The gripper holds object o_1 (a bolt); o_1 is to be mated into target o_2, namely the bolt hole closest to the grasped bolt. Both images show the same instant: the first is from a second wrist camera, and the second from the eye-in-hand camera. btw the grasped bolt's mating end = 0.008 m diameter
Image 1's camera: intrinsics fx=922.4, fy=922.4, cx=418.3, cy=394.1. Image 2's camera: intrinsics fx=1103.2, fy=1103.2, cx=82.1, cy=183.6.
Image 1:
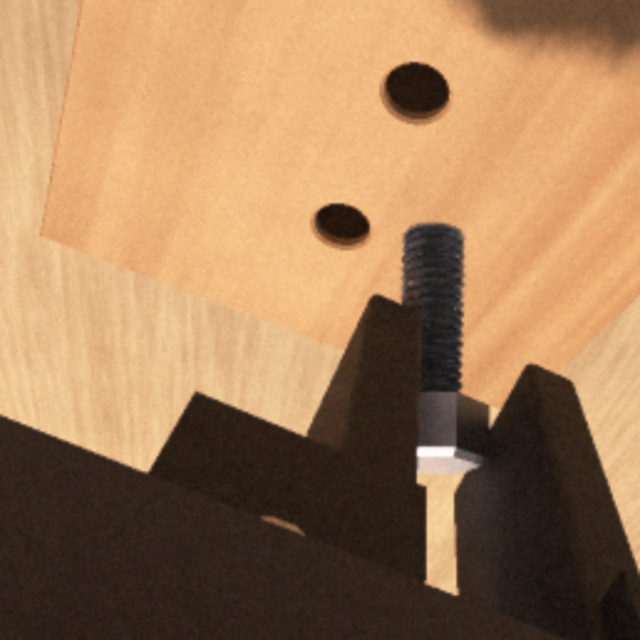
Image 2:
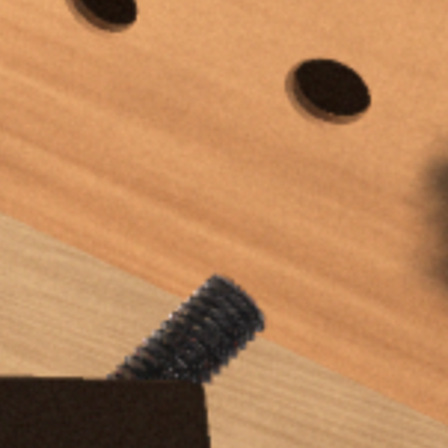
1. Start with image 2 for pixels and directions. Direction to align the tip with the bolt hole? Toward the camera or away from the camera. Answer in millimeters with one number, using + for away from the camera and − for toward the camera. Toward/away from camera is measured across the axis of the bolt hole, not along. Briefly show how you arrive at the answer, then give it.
Image 2: tip at (239, 300), bolt hole at (328, 95)
Image 1: tip at (433, 234), bolt hole at (416, 94)
Let g be the gap along the axis, d the offset away from image 2's camera, and s the offset to the right in image 2
s ≈ 2.6 mm
In image 2 it looks 22.6 mm out along the axis: 0.69 g + 0.72 d - 0.01 s = 22.6
In image 1 it looks 5.4 mm across the axis (right is positive): 0.91 d + 0.41 s = 5.4
Solving: g = 27.8 mm, d = 4.8 mm
=> -4.8

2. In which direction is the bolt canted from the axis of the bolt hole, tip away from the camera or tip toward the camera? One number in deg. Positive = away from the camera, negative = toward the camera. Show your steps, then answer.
If it were straight, the bolt would be seen about 55° from end-on
It's seen about 72° from end-on
Its tail end leans 72 - 55 = 17° away from the camera, so its tip points toward the camera
=> -17

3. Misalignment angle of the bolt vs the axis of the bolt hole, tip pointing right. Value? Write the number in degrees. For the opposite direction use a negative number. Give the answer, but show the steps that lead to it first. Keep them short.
Tip at (239, 300)
10 mm back along its center line: (171, 366)
If it were straight, that would be at (198, 373)
The difference has a component of 26.8 px left
At about 10.21 px/mm, that's 26.8 / 10.21 = 2.6 mm
Its tail end leans asin(2.6 / 10) = 15° that way, so its tip points right
=> 15

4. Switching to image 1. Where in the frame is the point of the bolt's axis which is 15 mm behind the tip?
(431, 348)

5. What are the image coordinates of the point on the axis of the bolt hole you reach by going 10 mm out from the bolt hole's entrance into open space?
(407, 138)

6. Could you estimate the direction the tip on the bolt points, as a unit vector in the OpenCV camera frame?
[0.03, -0.96, 0.26]

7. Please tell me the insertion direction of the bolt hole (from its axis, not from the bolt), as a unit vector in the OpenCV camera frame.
[0.11, -0.80, 0.59]

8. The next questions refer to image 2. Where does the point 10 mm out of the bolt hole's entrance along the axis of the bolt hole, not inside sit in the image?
(296, 150)

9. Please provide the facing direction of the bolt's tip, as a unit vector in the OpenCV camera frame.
[0.72, -0.63, 0.29]

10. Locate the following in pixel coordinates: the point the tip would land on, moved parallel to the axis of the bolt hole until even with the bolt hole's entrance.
(333, 131)

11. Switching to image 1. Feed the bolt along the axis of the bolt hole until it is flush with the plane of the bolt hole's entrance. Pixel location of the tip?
(453, 99)

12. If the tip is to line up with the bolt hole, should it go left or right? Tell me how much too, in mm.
5.4 mm left

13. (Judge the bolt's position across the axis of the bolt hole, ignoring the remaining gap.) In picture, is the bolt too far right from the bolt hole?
Yes
